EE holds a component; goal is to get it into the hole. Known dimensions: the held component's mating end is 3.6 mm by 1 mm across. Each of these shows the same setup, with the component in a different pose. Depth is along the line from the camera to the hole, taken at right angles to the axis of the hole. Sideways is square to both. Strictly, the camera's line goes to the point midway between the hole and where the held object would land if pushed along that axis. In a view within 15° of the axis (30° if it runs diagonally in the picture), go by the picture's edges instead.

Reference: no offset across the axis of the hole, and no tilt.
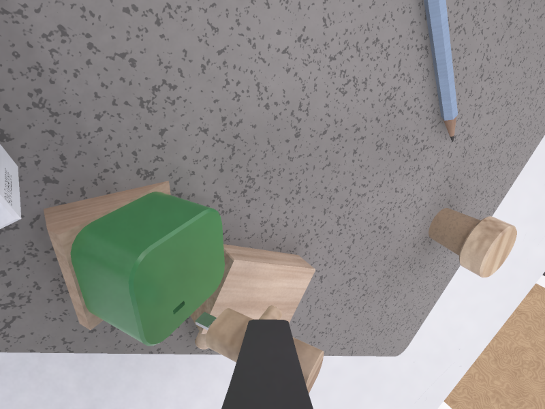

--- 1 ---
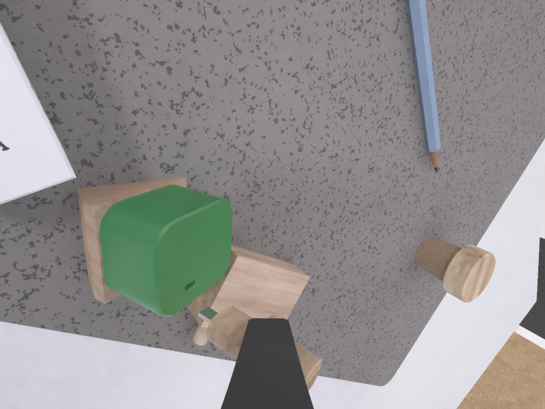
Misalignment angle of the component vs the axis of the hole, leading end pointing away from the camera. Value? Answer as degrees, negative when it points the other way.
1.1

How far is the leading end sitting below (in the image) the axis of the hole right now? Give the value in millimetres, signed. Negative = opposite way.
4.5

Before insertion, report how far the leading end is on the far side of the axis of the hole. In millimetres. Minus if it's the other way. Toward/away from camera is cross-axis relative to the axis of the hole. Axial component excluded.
-5.7

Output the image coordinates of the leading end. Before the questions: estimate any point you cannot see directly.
[203, 311]

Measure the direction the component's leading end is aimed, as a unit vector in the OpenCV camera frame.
[-0.82, -0.32, 0.47]

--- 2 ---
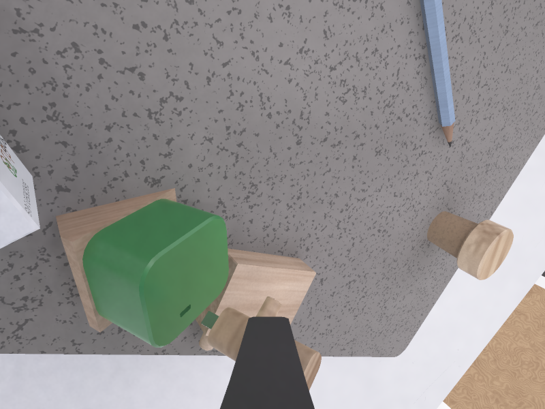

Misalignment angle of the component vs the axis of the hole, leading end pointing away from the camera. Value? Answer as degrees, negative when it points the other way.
8.4

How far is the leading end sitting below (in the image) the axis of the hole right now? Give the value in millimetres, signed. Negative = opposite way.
-0.7

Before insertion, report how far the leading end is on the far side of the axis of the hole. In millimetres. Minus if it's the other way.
-1.4

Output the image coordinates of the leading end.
[205, 317]

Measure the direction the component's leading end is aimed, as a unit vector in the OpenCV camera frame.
[-0.80, -0.21, 0.56]

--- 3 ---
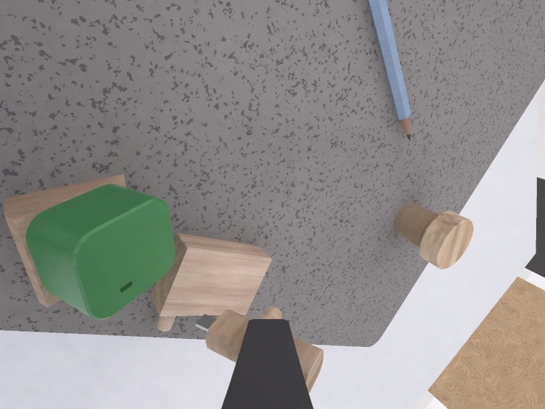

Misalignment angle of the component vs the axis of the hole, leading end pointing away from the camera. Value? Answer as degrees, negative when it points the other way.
1.7

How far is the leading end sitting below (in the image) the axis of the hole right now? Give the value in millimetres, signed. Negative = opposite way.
-0.8

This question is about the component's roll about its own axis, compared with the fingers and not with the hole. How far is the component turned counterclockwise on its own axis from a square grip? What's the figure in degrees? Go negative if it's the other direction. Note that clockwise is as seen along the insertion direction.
0.0

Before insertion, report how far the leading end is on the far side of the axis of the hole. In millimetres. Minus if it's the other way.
-1.8

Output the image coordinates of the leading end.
[200, 319]

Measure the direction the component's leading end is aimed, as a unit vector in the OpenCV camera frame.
[-0.87, -0.22, 0.45]

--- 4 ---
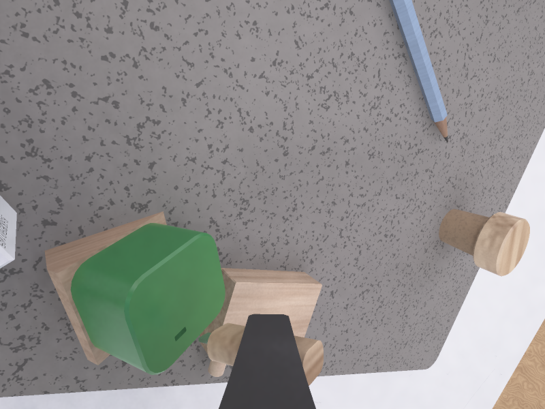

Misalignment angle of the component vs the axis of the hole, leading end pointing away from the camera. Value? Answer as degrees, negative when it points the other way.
6.8

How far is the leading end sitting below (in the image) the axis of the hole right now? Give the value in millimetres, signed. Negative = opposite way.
-1.3

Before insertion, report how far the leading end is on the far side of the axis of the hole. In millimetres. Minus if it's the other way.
0.9

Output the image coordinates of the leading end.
[203, 337]

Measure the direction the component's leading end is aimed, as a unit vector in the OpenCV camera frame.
[-0.85, 0.03, 0.53]

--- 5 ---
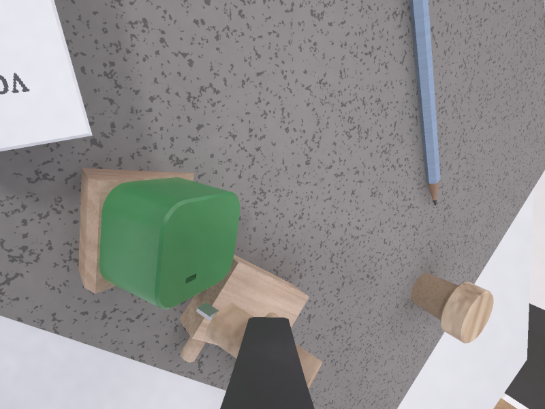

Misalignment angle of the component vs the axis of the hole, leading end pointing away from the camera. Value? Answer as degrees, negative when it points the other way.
-6.6

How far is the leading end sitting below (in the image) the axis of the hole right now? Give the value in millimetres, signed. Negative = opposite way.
5.1

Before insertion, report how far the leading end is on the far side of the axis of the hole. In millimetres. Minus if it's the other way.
-1.4

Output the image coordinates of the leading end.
[201, 306]

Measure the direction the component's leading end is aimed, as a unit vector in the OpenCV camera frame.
[-0.83, -0.41, 0.37]

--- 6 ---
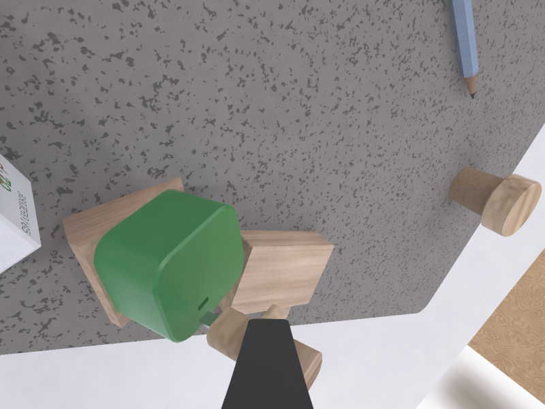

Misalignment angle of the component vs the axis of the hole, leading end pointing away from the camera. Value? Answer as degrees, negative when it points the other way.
4.9

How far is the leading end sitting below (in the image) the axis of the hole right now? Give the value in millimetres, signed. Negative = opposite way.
2.9

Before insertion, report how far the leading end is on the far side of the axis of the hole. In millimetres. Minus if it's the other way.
-1.7

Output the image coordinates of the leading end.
[203, 316]

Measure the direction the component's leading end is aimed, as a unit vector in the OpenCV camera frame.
[-0.82, -0.23, 0.52]

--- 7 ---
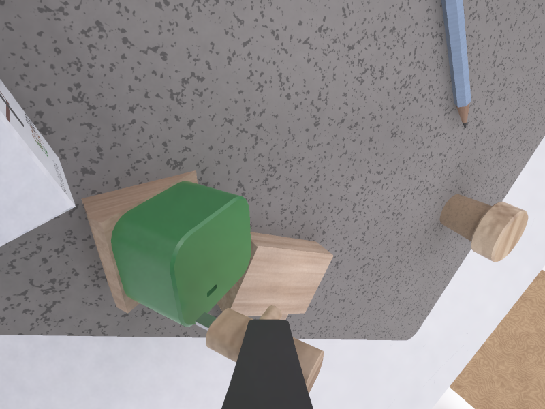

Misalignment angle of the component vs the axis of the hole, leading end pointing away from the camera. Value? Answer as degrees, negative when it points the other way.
0.1

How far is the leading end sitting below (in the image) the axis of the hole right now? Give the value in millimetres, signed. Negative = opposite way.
7.2

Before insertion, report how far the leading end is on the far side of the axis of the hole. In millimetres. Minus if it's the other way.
-4.6

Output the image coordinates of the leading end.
[199, 318]

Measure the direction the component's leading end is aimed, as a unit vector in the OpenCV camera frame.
[-0.87, -0.24, 0.43]
